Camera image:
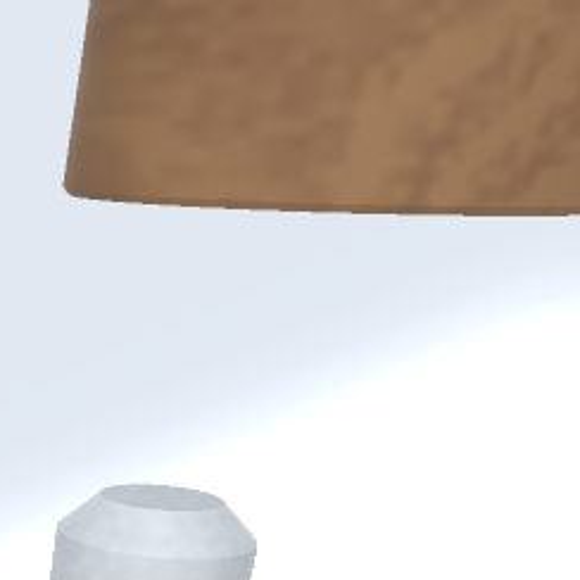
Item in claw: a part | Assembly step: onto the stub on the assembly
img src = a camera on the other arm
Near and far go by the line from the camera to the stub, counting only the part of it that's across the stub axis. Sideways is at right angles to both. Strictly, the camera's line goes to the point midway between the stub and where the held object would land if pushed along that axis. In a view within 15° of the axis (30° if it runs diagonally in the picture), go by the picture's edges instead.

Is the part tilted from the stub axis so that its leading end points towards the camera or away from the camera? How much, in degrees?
1.3° away
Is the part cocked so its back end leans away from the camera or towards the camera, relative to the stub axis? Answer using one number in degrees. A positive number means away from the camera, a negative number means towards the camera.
-1.3
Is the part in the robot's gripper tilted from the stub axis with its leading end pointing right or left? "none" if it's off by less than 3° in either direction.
none
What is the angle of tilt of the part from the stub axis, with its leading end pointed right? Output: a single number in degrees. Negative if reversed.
-1.2
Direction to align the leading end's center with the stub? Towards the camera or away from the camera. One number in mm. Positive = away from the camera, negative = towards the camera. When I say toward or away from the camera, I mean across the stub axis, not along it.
1.2
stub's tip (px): (161, 497)
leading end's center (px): (325, 200)
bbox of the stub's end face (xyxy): [99, 484, 224, 511]
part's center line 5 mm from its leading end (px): (356, 63)
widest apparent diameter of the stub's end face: 125 px
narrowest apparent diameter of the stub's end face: 25 px
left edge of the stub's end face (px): (100, 491)
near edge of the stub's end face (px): (156, 509)
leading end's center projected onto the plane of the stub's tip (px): (261, 512)
